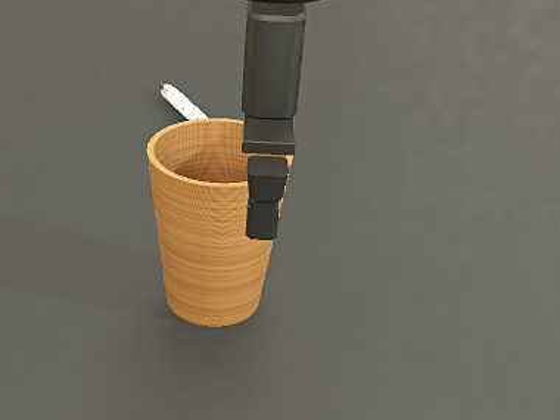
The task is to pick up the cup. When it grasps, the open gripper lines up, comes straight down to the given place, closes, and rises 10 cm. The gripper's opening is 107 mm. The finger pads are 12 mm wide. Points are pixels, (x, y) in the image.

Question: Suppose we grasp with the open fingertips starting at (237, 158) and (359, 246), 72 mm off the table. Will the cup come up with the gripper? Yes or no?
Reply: No
